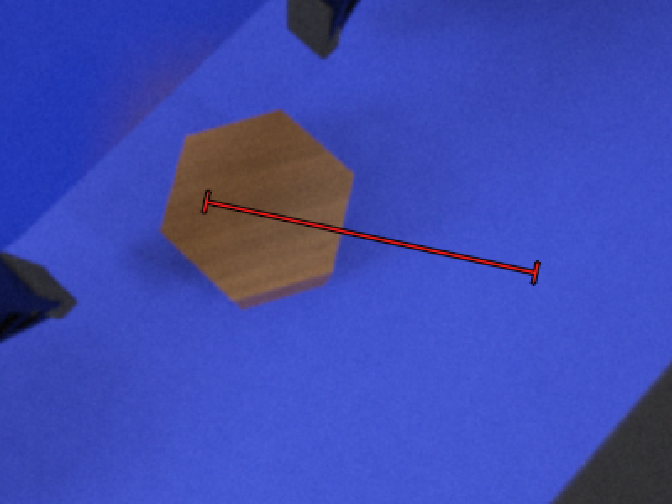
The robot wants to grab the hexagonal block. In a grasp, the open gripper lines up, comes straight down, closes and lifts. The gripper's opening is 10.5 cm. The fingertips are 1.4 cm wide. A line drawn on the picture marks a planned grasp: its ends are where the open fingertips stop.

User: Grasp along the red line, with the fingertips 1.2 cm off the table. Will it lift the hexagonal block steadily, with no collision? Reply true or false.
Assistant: false
